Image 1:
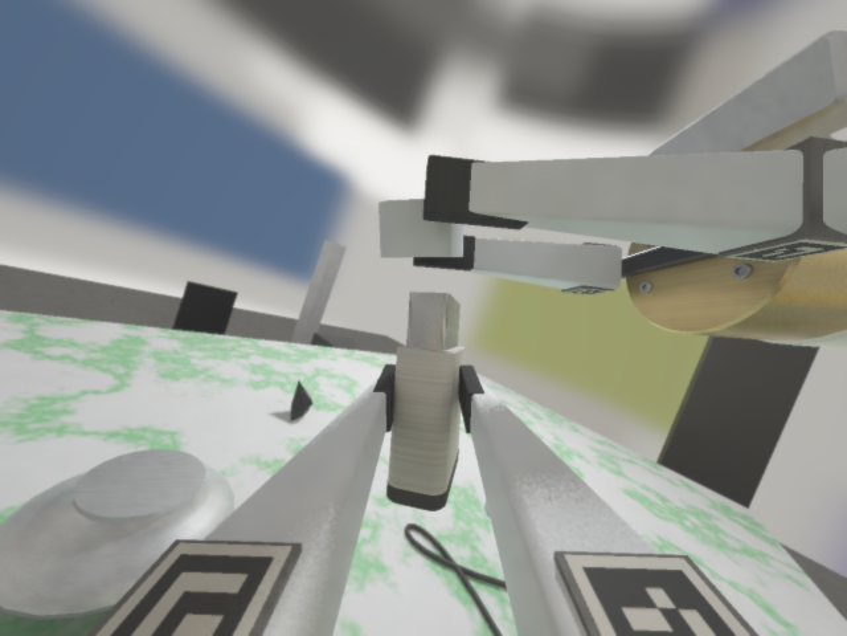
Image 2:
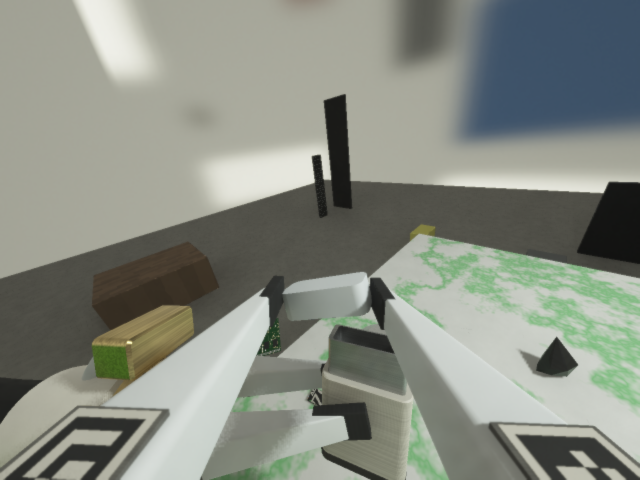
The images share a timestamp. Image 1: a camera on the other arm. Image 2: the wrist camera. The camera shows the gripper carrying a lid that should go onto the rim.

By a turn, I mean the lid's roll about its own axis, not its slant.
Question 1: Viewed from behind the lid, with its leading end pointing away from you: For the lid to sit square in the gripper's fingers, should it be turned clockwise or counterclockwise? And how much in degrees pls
counterclockwise, 18.6°
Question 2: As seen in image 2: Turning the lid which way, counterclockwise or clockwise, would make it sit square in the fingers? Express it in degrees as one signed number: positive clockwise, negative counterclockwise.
-18.6
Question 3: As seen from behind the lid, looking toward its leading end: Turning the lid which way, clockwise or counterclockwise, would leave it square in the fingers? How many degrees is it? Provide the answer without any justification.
counterclockwise, 18.6°
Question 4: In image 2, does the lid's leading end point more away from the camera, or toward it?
away
